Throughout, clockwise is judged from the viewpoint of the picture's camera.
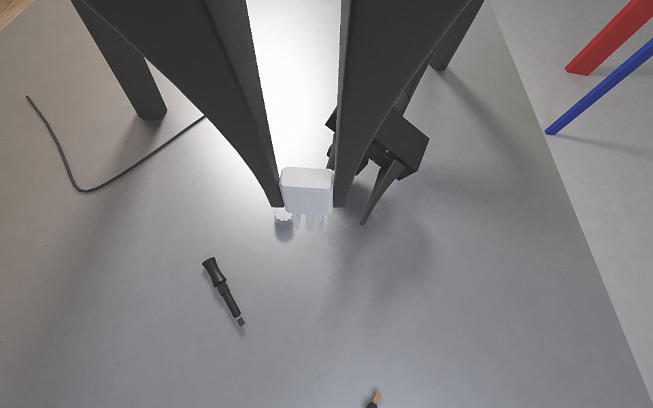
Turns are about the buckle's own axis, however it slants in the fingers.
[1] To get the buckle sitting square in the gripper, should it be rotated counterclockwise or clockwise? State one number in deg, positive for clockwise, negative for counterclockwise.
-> -4
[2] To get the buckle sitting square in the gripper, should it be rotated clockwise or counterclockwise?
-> Counterclockwise
